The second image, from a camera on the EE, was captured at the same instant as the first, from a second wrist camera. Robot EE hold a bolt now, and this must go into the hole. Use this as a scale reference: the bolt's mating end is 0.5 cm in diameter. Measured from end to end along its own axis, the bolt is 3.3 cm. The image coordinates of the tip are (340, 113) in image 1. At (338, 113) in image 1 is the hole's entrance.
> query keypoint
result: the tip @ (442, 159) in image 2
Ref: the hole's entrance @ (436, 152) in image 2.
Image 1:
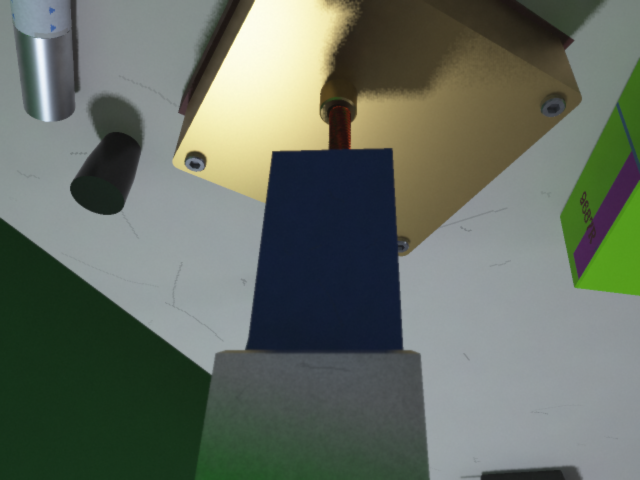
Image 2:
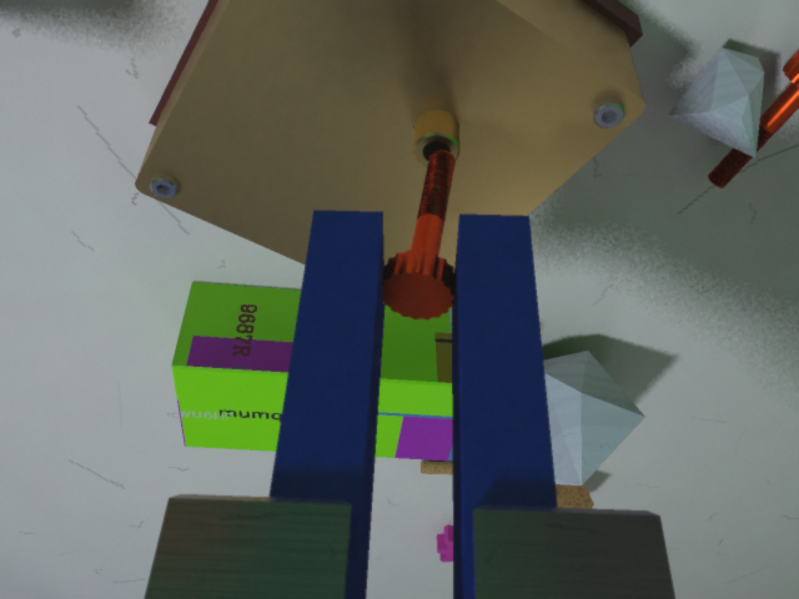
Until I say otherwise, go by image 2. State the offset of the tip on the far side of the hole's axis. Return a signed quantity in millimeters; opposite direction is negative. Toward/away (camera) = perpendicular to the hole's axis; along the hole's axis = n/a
0.6
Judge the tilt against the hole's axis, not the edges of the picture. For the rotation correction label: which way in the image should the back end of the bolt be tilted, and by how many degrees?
Right, 7.0°
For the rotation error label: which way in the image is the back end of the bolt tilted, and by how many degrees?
Left, 7.0°
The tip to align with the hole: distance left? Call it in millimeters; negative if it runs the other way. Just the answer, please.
1.1
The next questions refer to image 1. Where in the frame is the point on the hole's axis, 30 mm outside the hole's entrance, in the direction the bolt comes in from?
(335, 210)
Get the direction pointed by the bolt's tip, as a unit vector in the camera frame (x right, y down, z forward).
[0.02, -0.85, 0.53]
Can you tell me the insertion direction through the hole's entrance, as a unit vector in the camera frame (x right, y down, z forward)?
[0.04, -0.78, 0.63]
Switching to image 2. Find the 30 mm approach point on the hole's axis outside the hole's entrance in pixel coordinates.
(435, 273)
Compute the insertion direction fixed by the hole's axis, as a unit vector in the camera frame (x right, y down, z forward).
[0.04, -0.78, 0.63]
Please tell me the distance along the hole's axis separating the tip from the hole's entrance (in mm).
1.4
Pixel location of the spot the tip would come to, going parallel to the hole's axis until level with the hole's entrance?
(442, 154)
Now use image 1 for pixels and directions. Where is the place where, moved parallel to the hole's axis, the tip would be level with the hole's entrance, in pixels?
(340, 109)
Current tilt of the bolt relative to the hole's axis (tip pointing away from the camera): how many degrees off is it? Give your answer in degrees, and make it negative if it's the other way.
-6.9
